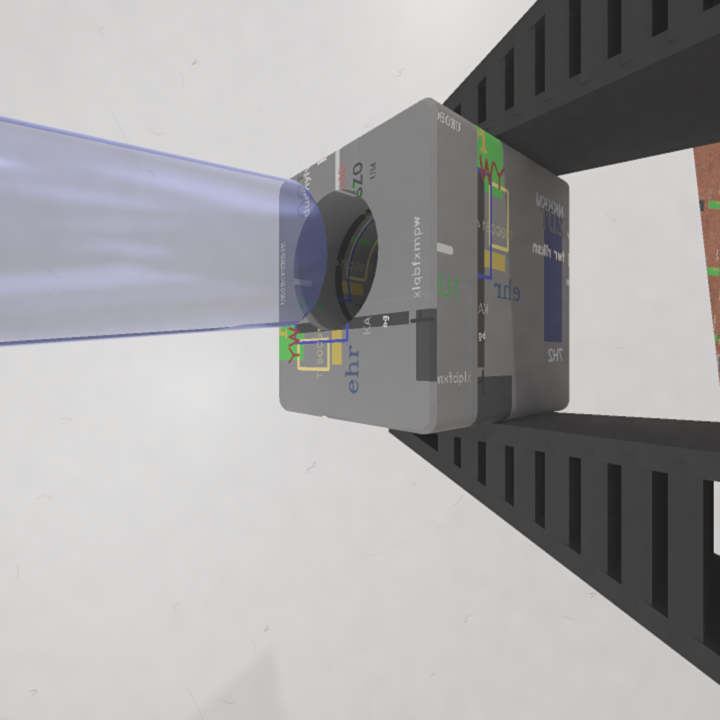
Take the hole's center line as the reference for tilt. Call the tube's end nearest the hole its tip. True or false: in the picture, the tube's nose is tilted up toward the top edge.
True

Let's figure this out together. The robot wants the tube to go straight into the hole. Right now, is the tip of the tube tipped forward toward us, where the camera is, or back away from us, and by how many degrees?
Back away from us, 5 degrees.

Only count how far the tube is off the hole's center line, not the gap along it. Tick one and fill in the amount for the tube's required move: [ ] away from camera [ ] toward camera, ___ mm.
Away from camera, 2.0 mm

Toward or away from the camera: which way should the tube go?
Away from the camera

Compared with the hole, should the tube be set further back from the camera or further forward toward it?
Further back
